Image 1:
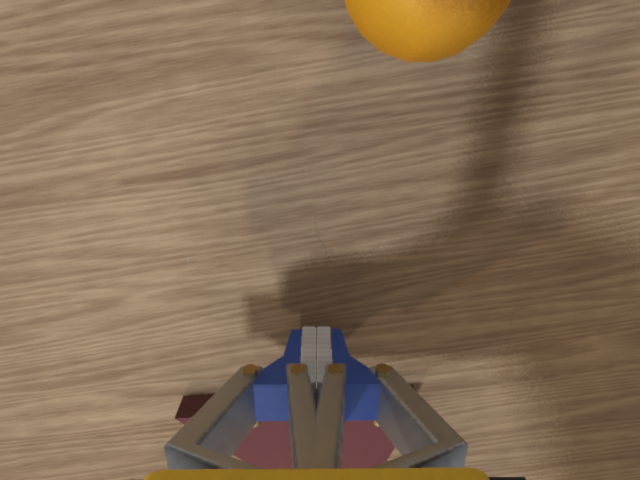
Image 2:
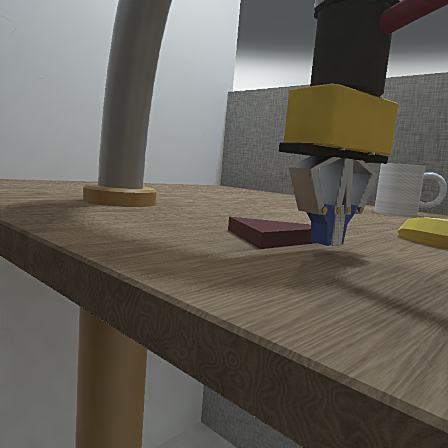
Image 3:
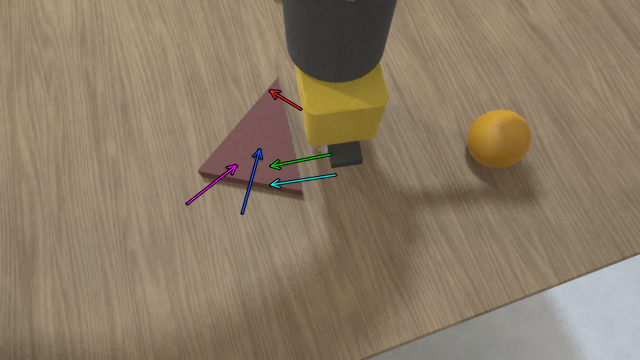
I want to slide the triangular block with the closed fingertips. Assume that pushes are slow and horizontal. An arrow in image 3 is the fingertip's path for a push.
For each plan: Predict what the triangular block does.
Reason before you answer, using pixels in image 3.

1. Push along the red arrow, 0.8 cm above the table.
Center of mass: (260, 147)
Path: (300, 109) to (270, 90)
Looking along the push, its line passes 4.3 cm right of the center of mass.
Pushing on the right turns it counterclockwise.
Answer: It slides, and turns counterclockwise by about 20° (seen from above).
